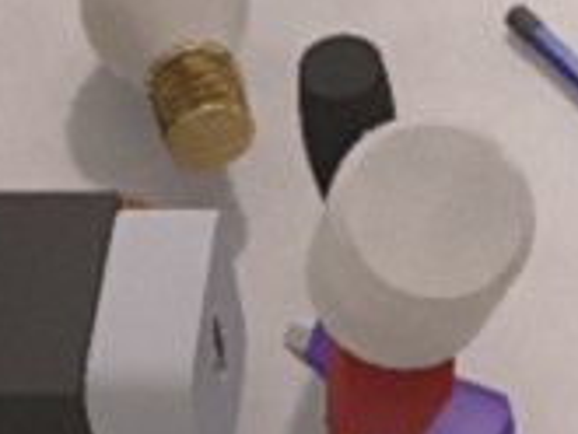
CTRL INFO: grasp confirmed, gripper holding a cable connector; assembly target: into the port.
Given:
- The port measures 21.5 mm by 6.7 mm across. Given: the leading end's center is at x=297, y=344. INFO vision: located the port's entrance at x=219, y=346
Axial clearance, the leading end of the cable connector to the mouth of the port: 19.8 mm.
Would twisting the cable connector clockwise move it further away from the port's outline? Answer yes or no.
No
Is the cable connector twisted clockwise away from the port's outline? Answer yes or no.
No
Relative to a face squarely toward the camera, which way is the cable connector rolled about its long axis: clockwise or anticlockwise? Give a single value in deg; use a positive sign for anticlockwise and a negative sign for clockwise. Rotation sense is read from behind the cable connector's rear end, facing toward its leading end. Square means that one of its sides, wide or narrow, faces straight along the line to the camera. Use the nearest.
-11
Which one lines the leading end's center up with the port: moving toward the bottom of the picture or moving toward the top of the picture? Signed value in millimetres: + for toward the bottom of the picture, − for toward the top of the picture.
+0.4
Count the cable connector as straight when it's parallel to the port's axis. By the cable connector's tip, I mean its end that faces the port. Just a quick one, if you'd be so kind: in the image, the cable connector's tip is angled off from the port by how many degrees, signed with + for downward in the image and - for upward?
-14°
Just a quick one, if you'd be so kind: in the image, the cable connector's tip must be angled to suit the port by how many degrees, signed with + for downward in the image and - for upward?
+14°
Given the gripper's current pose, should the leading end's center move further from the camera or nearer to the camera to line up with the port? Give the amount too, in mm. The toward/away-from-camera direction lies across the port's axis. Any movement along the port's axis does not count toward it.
Unclear from this view: somewhere between 15.0 mm nearer and 6.0 mm further. I'd look again from closer, or from another side.
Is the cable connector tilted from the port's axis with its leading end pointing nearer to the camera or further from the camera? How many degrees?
further, 12 degrees
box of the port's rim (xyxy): [212, 308, 226, 382]
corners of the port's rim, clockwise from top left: x=215, y=308, x=226, y=360, x=223, y=382, x=212, y=330
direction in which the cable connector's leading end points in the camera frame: [-0.92, -0.19, 0.36]
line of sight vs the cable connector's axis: 70 degrees
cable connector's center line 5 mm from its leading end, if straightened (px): x=317, y=345
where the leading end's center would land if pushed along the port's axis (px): x=218, y=344
